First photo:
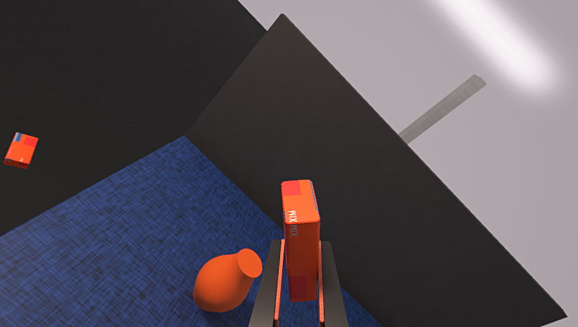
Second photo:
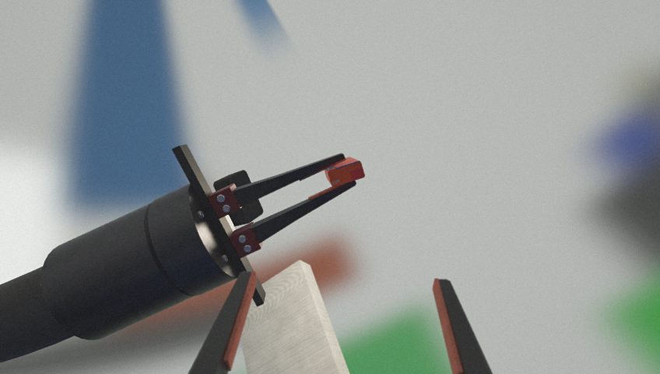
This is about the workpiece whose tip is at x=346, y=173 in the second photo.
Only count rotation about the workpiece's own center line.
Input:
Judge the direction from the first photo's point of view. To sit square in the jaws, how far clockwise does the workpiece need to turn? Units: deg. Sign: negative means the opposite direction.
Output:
7

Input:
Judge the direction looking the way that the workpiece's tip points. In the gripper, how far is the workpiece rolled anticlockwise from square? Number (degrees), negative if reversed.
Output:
7
